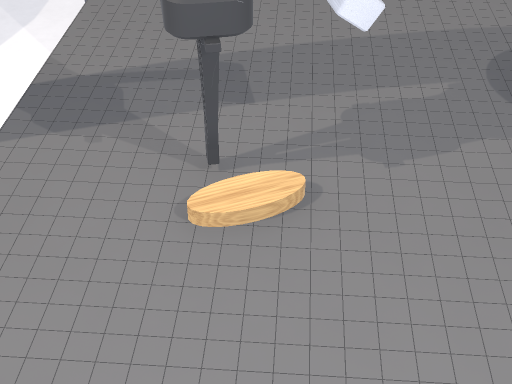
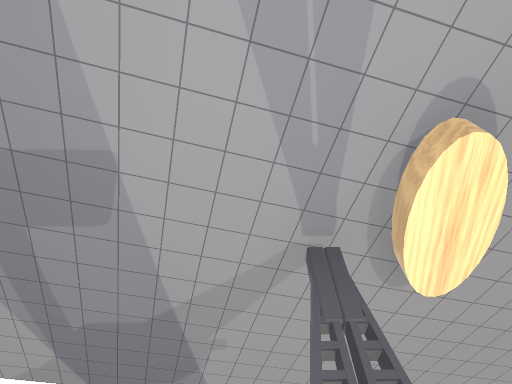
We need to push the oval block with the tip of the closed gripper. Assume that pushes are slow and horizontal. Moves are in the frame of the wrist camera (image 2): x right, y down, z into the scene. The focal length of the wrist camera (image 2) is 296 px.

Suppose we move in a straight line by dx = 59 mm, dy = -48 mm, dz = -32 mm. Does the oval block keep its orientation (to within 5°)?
No

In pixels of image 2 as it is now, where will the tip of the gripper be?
(508, 135)
